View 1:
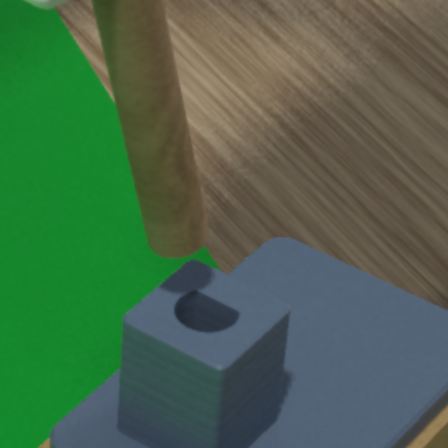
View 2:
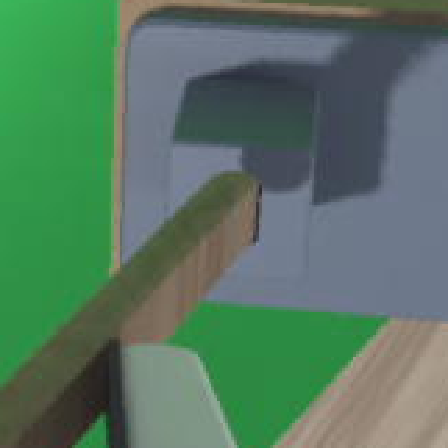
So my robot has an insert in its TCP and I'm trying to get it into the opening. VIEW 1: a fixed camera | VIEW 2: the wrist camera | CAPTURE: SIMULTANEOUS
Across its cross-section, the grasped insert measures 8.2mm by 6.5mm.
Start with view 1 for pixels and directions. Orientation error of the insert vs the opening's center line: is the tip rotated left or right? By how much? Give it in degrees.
right, 11 degrees

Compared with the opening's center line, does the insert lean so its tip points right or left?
right

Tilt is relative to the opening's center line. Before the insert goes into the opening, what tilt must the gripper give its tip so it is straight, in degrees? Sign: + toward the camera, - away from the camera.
+8°

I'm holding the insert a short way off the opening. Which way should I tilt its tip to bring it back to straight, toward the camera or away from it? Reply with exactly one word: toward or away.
toward

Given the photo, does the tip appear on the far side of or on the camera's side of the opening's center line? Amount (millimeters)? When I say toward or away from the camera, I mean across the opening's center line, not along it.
far side, 3.1 mm
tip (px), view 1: (178, 235)
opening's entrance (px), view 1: (206, 310)
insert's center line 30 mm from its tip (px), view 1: (140, 63)
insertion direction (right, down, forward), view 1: [0.02, 0.73, 0.68]
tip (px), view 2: (235, 206)
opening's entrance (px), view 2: (237, 213)
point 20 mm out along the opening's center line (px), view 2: (223, 293)
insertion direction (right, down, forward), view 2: [0.17, -0.44, 0.88]
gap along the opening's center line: 9.9 mm
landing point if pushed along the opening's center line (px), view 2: (241, 170)
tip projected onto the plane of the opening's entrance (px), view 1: (174, 293)
